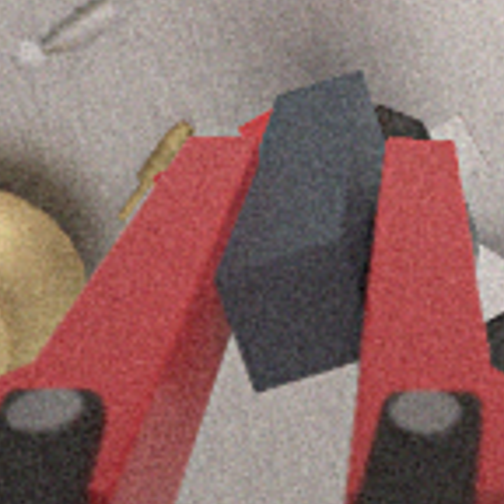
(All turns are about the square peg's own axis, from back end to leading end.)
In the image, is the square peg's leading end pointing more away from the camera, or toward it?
away
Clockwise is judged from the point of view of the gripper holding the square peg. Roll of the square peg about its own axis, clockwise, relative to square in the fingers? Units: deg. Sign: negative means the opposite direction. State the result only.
-18
